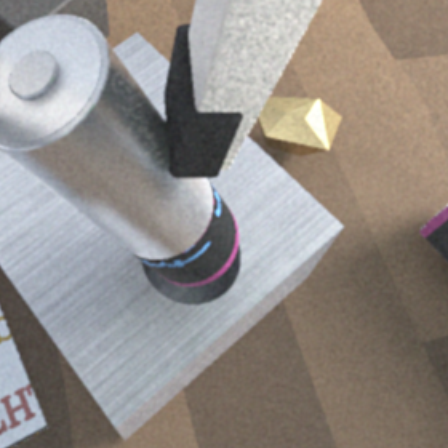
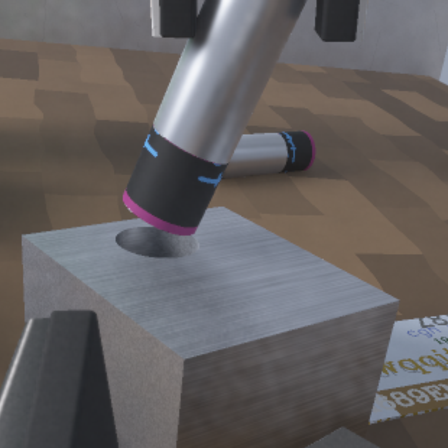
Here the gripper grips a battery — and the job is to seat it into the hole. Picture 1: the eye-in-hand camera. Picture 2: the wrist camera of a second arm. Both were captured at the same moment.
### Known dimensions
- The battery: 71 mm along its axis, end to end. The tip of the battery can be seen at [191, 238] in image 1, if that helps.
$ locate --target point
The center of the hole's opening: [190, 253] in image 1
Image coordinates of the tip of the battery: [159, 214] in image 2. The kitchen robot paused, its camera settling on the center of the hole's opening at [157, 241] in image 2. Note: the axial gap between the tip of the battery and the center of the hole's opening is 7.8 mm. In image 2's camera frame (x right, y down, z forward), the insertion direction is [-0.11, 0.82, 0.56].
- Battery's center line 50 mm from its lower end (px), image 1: [97, 141]
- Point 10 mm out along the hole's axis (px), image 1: [192, 239]
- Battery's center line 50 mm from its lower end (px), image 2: [244, 24]
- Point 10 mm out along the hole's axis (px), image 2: [160, 205]
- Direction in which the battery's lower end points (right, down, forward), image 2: [-0.44, 0.74, 0.51]
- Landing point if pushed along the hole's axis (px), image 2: [157, 243]
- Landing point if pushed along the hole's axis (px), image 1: [189, 249]
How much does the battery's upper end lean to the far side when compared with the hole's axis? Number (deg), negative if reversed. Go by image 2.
-1
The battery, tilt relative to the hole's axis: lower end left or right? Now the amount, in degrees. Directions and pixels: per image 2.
Left, 20 degrees
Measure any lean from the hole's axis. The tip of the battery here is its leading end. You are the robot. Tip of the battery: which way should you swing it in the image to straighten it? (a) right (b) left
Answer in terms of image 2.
a
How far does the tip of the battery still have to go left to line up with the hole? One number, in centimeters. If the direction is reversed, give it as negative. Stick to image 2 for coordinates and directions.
0.00
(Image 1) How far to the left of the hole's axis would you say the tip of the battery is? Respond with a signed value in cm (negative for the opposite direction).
0.02
